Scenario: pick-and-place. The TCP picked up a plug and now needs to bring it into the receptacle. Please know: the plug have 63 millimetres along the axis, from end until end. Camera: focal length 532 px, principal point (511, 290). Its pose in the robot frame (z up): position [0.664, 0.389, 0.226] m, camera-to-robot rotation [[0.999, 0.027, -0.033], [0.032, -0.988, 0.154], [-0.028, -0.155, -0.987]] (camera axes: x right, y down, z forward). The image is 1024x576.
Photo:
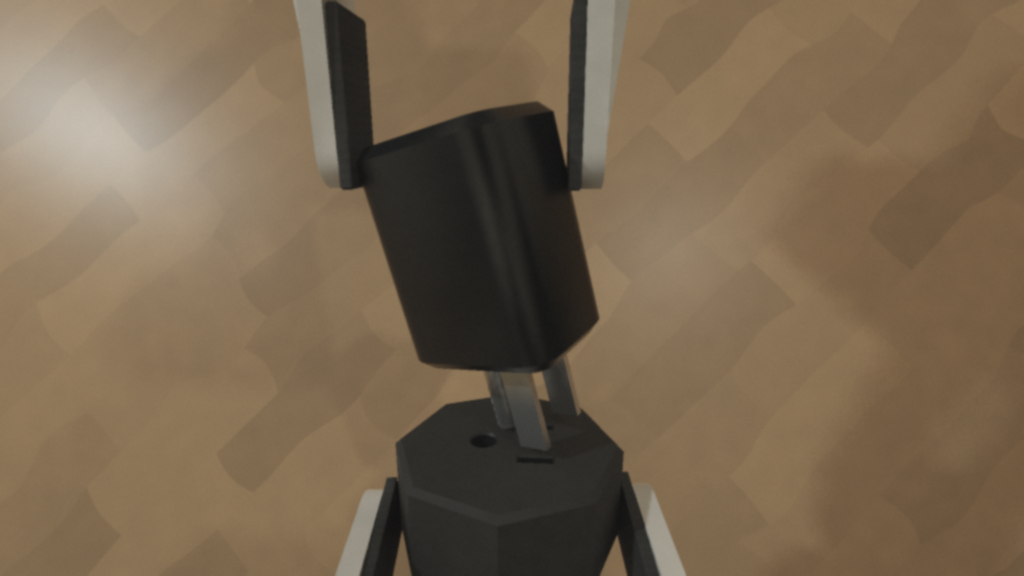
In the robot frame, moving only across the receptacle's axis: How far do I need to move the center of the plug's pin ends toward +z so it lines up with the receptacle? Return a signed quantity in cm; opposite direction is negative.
+0.22

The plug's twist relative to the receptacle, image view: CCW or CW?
CW

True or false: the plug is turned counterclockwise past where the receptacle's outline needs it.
False

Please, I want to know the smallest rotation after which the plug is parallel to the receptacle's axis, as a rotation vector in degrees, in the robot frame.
[0, 6, -13]

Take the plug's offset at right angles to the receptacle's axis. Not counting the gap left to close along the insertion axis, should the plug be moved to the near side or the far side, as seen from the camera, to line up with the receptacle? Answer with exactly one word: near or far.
near

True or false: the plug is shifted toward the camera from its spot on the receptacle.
False

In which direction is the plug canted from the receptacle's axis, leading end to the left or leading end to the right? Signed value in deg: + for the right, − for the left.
+14

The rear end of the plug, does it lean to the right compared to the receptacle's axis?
no

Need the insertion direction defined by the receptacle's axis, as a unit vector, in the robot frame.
[0.02, -0.91, -0.41]

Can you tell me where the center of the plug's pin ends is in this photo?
(531, 427)

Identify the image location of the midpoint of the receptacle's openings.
(511, 440)

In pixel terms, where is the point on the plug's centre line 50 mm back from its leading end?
(469, 196)

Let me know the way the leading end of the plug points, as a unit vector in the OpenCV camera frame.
[0.25, 0.94, 0.25]

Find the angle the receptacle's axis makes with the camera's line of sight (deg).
59°

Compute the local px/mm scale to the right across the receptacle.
4.8

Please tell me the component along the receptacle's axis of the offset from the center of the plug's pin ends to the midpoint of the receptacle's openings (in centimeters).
0.18 cm

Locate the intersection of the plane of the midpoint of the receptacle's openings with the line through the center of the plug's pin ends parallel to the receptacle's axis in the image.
(531, 435)

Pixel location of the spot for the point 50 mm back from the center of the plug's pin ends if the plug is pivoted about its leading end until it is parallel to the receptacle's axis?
(534, 188)

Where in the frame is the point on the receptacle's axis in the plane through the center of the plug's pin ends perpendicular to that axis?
(511, 433)

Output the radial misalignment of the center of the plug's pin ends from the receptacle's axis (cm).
0.48 cm

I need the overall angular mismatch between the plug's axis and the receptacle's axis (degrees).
14°
